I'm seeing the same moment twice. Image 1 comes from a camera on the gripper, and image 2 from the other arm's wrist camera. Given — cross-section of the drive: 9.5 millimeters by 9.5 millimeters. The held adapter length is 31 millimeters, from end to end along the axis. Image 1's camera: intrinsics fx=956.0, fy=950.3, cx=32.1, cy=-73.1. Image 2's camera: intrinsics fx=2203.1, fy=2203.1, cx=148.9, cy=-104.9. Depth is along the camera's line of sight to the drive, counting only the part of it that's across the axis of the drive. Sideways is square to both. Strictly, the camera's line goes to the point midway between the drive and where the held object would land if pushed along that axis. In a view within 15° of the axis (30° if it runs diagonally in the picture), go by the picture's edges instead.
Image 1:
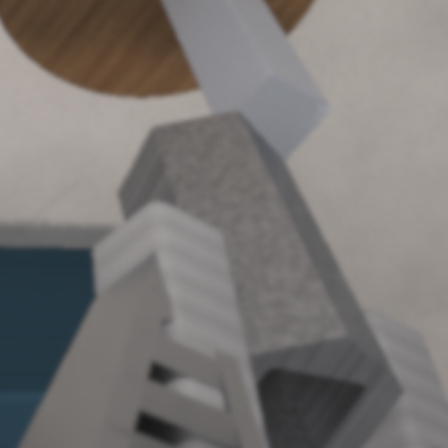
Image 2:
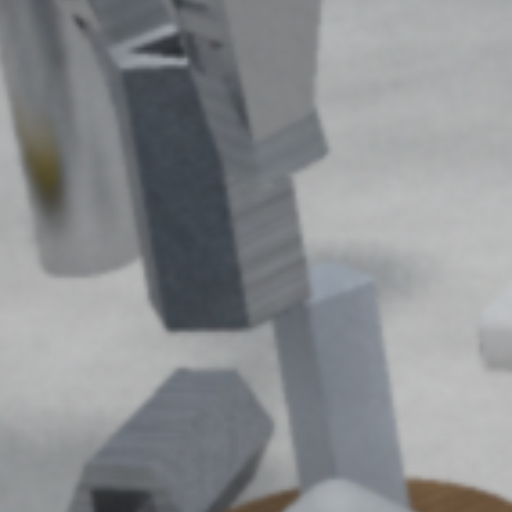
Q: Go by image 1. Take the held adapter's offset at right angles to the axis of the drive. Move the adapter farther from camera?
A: No

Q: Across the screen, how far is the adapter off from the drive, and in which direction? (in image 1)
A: 10.4 mm to the left

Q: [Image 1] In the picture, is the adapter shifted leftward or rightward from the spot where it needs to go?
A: It's shifted leftward.

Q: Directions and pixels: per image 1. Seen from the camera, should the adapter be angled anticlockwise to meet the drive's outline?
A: No

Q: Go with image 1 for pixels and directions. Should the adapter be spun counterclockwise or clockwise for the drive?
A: Clockwise
